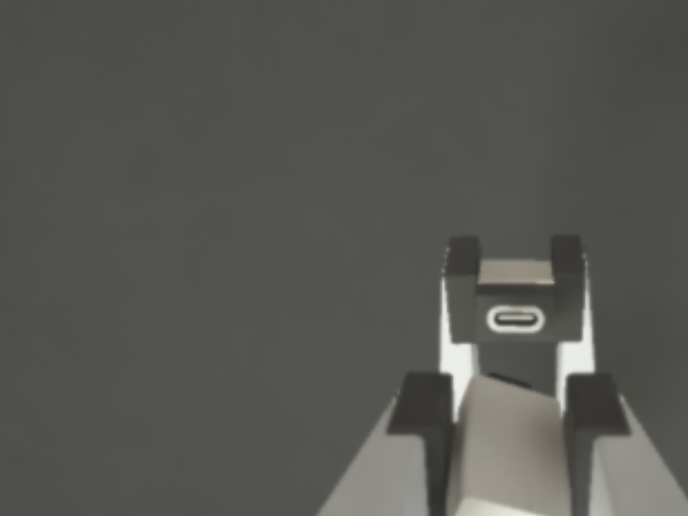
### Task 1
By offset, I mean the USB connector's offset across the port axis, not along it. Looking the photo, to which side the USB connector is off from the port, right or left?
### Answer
Left

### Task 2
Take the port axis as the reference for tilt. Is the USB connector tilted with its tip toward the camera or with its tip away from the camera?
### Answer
It's tilted 4° with its tip toward the camera.

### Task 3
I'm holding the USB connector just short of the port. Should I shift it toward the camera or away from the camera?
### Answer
I should shift it toward the camera.

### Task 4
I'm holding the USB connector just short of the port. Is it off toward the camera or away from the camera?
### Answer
It's off away from the camera.

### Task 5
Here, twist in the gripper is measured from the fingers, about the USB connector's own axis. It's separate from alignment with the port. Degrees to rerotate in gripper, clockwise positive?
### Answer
-20°

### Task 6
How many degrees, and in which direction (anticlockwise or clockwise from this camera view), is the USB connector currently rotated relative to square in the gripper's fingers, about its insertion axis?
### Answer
20°, clockwise

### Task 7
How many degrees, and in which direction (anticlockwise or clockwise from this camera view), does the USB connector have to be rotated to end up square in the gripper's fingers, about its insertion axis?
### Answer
20°, anticlockwise

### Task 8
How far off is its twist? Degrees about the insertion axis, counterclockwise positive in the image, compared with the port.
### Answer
-20

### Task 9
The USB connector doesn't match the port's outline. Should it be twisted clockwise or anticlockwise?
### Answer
anticlockwise
